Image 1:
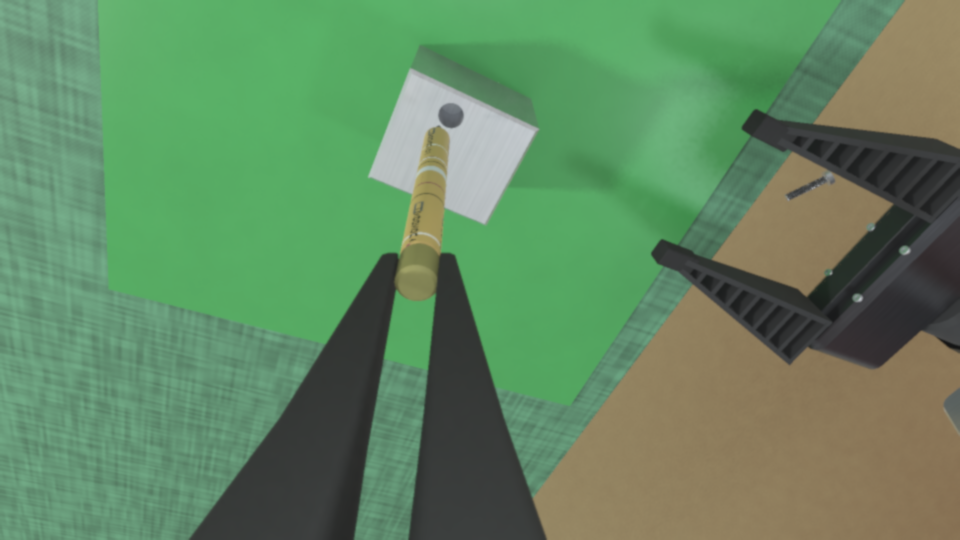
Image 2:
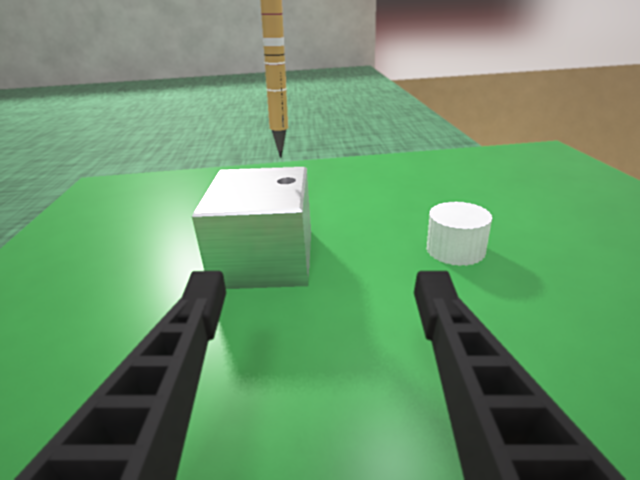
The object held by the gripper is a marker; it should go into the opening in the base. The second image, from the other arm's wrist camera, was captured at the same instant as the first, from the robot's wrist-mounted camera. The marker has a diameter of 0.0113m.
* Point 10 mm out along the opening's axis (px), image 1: (450, 122)
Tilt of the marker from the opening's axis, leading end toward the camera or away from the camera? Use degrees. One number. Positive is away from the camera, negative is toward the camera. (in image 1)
2.2
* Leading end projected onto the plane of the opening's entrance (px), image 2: (282, 178)
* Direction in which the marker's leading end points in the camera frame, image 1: [-0.02, -0.54, 0.84]
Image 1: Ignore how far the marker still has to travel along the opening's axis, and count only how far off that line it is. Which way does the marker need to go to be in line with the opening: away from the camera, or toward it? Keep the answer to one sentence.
It needs to go toward the camera.
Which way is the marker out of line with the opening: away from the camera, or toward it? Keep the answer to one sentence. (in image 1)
It is out of line away from the camera.
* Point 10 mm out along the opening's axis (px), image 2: (284, 165)
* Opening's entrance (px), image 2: (286, 180)
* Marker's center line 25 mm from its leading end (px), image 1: (436, 144)
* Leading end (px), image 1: (438, 126)
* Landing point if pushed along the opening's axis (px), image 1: (440, 116)
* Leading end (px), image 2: (280, 157)
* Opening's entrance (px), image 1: (451, 115)
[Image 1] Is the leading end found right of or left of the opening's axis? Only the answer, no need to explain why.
Left
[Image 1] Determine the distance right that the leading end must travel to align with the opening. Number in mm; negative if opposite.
5.0
